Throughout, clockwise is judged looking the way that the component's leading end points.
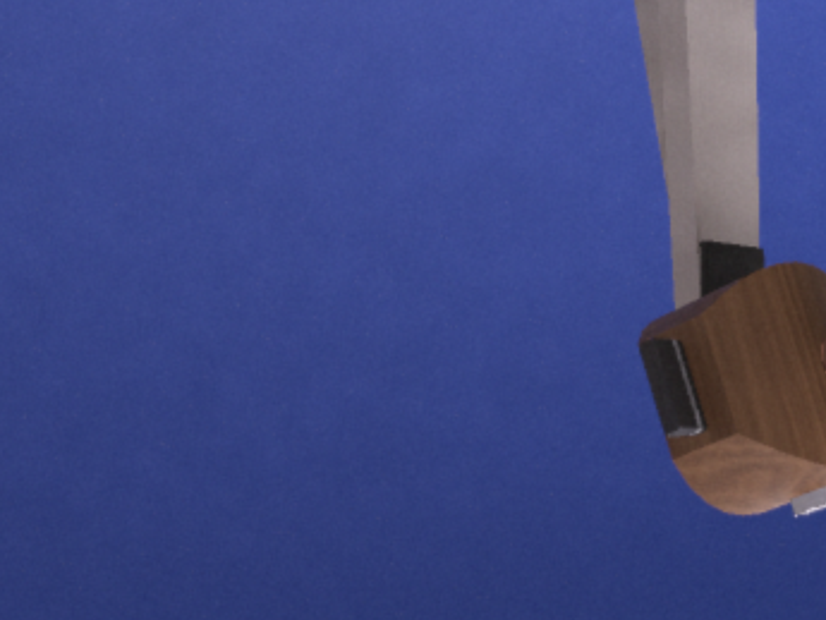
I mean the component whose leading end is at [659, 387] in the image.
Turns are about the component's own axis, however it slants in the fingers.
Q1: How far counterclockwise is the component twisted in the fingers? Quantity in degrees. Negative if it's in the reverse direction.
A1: -17.7
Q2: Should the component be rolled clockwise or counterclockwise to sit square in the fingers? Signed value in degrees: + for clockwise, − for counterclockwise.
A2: -17.7
